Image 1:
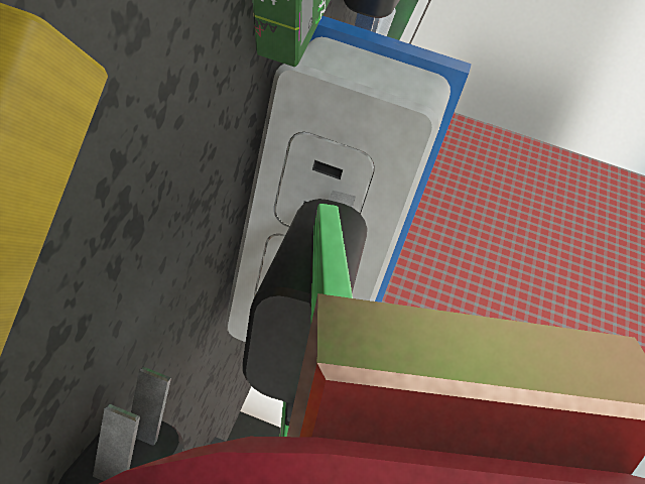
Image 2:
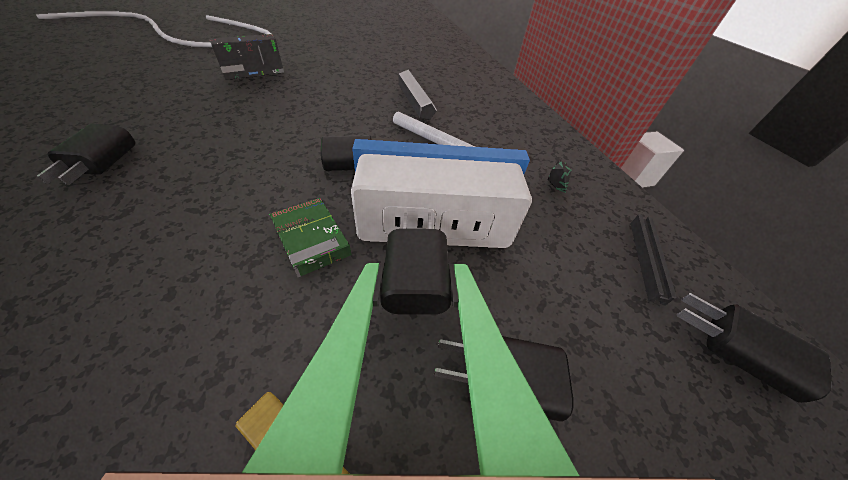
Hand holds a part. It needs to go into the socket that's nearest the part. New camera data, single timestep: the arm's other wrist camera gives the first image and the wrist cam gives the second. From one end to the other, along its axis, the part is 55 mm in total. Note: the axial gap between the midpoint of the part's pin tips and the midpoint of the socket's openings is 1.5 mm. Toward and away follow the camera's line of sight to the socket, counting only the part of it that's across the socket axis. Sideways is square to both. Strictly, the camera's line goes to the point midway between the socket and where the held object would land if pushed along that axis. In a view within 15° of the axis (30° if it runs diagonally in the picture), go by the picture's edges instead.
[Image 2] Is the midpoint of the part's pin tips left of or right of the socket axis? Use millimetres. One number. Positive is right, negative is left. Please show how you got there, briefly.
Tip at (417, 216), socket at (408, 222)
Gap along the axis ≈ 1.5 mm
Pushed straight in, it lands at (417, 214)
Its miss has a component of 8.5 px right
Scale that way ≈ 1.82 px/mm
Offset = 8.5 / 1.82 = 4.7 mm
=> 4.7
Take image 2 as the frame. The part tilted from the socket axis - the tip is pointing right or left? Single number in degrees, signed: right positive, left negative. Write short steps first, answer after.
Tip at (417, 216)
50 mm back along its center line: (416, 293)
If it were straight, that would be at (416, 298)
The difference has a component of 0.2 px left
At about 2.34 px/mm, that's 0.2 / 2.34 = 0.1 mm
Its back end leans asin(0.1 / 50) = 0° that way
=> 0
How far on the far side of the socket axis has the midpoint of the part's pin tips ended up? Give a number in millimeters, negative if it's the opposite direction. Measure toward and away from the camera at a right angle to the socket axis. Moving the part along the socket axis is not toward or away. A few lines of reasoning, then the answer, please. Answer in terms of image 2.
Image 2: tip at (417, 216), socket at (408, 222)
Image 1: tip at (339, 215), socket at (321, 190)
Let g be the gap along the axis, d the offset away from image 2's camera, and s the offset to the right in image 2
s ≈ 4.7 mm
In image 2 it looks -3.4 mm out along the axis: 0.72 g + 0.7 d - 0.01 s = -3.4
In image 1 it looks 7.5 mm across the axis (right is positive): -0.96 d + 0.28 s = 7.5
Solving: g = 1.6 mm, d = -6.4 mm
=> -6.4
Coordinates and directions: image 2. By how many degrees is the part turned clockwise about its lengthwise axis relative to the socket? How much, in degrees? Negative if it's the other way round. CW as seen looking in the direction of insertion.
-4
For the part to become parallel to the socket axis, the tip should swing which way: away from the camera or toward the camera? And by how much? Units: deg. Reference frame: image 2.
toward, 4°
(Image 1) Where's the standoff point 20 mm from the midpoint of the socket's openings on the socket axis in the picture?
(299, 226)
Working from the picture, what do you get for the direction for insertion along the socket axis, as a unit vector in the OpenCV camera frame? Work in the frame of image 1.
[0.27, -0.49, 0.83]
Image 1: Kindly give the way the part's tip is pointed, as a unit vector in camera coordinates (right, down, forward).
[0.21, -0.51, 0.83]
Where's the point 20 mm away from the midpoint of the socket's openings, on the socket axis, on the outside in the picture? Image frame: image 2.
(407, 250)
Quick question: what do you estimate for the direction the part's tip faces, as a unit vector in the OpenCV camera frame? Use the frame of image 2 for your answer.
[0.01, -0.71, 0.70]
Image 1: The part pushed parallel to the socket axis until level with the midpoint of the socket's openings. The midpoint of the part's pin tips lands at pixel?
(340, 212)
